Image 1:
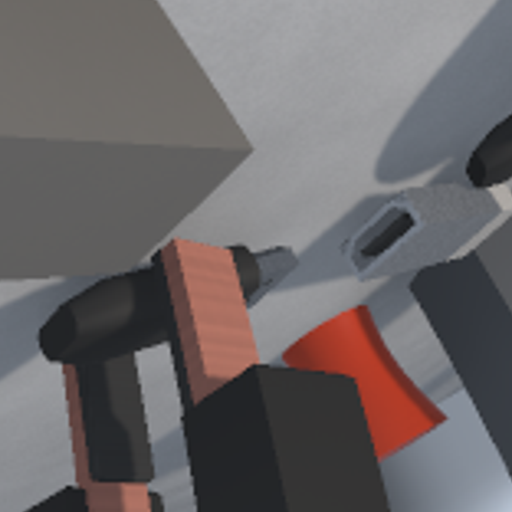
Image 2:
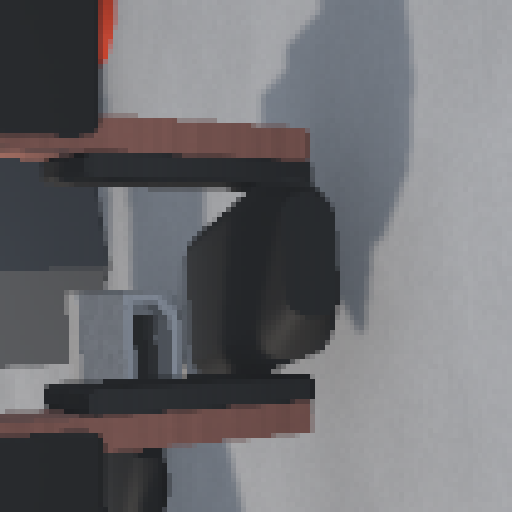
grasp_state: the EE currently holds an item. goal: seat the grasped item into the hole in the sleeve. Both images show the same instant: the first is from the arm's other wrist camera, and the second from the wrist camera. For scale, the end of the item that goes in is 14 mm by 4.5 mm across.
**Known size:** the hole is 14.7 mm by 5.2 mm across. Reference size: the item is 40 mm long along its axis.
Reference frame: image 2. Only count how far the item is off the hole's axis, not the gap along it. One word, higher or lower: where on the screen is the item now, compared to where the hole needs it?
higher

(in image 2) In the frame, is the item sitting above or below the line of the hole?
Above

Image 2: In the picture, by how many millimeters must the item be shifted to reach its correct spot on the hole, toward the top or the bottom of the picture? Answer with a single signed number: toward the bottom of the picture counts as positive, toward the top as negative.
+6.0 mm

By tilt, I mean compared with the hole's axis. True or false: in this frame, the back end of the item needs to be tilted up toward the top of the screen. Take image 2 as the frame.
False

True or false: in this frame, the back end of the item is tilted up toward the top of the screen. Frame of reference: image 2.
True

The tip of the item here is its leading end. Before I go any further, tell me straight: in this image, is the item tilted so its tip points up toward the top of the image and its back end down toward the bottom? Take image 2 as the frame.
No
